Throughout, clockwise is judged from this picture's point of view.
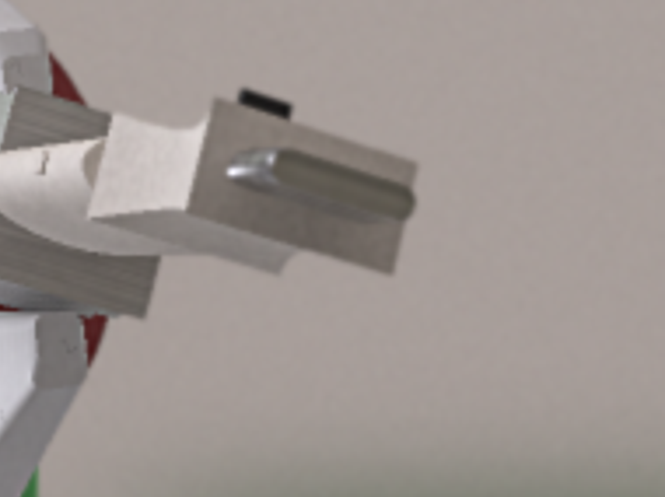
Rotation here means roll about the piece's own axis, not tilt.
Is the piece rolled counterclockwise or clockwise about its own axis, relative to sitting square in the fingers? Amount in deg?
clockwise, 22.7°
